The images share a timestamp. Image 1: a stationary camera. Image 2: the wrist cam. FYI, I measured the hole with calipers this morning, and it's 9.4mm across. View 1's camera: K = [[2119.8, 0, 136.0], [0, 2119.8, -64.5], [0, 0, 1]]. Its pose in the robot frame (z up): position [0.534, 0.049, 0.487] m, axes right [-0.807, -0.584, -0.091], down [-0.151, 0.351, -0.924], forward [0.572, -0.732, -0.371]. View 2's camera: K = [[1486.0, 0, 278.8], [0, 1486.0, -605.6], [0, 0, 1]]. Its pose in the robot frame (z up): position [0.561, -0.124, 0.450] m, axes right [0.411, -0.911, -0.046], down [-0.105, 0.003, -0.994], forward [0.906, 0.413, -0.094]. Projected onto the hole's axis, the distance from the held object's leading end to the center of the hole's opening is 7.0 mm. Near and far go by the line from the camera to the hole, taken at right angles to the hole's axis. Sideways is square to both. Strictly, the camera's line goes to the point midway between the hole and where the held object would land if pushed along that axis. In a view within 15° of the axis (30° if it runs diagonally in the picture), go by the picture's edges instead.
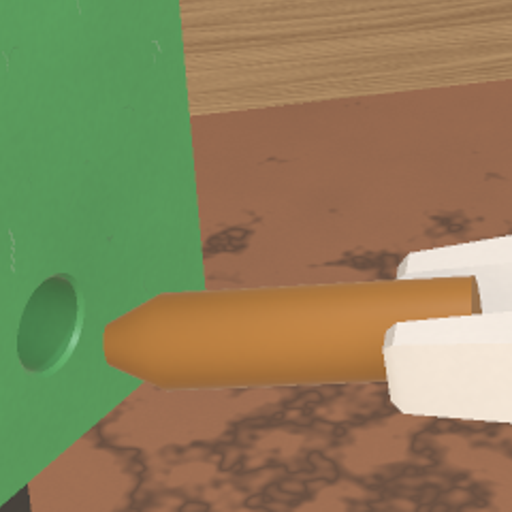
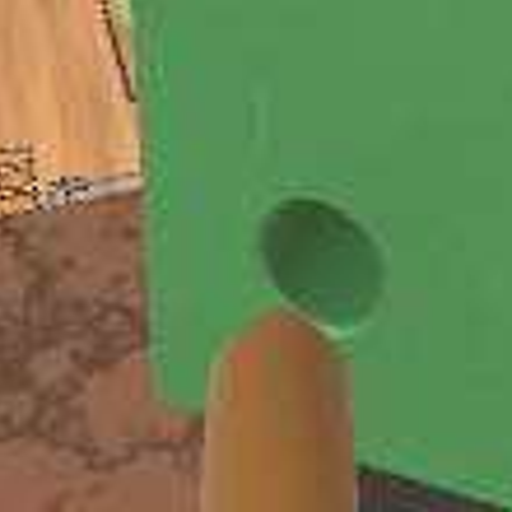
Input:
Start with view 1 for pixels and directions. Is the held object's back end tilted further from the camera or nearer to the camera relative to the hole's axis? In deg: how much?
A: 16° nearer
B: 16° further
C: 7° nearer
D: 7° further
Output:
B

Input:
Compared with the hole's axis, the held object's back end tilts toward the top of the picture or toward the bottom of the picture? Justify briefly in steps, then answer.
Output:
Tip at (109, 344)
20 mm back along its center line: (318, 334)
If it were straight, that would be at (289, 403)
The difference has a component of 75.6 px toward the top of the picture
At about 11.22 px/mm, that's 75.6 / 11.22 = 6.7 mm
Its back end leans asin(6.7 / 20) = 20° that way, so its tip points toward the bottom of the picture
Answer: Up
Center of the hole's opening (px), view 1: (51, 325)
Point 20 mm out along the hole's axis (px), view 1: (223, 382)
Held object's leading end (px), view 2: (279, 333)
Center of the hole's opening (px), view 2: (320, 268)
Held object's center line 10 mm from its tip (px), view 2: (279, 437)
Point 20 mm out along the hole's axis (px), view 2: (190, 482)
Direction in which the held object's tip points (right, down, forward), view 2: [0.00, 0.00, 1.00]
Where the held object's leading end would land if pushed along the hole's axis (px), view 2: (319, 267)
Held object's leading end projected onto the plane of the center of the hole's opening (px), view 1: (51, 325)

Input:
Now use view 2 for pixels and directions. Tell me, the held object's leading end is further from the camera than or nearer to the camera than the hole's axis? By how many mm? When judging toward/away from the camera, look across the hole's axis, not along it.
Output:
0.0 mm
